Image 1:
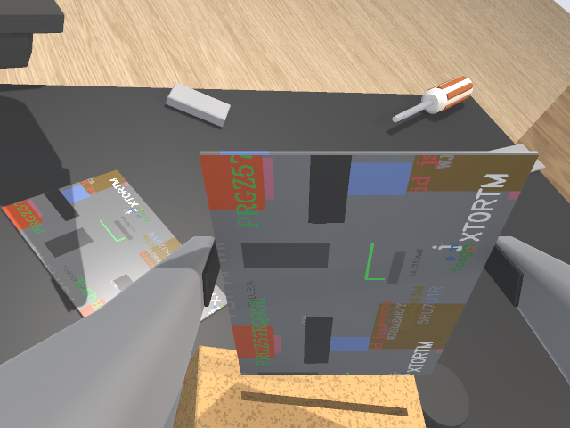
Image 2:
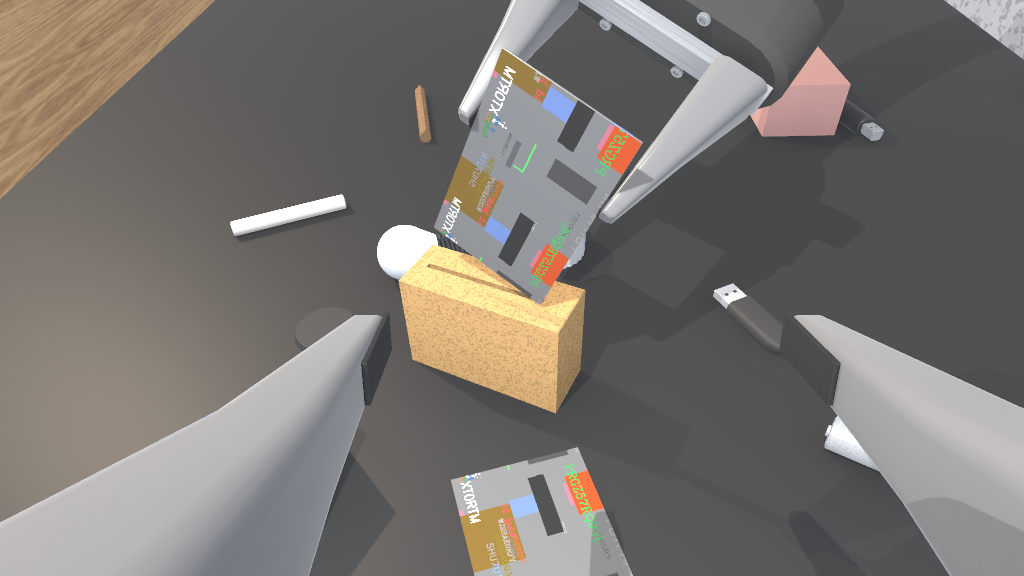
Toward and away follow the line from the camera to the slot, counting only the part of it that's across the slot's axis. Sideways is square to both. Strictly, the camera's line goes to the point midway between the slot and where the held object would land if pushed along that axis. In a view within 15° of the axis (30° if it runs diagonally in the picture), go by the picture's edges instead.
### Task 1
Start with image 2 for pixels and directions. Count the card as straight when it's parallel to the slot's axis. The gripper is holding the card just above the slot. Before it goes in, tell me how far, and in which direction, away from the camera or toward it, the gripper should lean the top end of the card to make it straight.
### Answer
11 degrees, away from the camera
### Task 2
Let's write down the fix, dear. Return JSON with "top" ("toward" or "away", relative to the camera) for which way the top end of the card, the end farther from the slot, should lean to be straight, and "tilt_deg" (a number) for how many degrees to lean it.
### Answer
{"top": "away", "tilt_deg": 11}
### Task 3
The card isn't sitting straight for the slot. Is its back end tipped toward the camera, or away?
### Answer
Toward
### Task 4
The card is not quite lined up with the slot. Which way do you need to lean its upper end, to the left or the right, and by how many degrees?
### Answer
To the left, 20°
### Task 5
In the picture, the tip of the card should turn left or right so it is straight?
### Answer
right
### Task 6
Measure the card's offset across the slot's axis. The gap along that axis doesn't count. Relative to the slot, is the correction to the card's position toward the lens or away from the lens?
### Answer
Away from the lens
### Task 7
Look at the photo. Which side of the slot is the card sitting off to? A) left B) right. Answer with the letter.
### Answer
B
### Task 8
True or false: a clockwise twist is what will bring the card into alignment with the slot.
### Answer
False
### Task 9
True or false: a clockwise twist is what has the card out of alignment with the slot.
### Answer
True
